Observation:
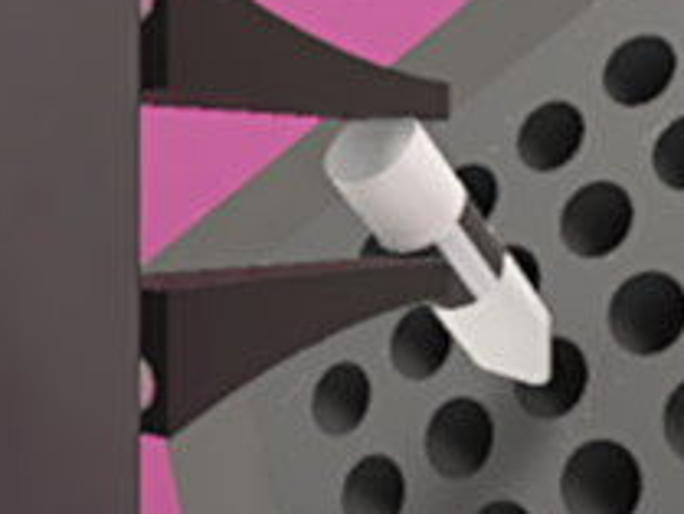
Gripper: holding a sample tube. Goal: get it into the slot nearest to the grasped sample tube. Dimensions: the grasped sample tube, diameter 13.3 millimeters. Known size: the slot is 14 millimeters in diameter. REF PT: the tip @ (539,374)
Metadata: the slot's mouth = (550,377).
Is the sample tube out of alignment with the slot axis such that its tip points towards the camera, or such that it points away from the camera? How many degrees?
towards, 5 deg

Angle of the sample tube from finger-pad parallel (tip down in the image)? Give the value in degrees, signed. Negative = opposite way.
40
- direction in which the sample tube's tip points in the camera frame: [0.44, 0.64, 0.63]
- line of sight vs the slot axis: 30 deg
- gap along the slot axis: 2.1 mm
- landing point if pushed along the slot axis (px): (545,377)
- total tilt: 20 deg
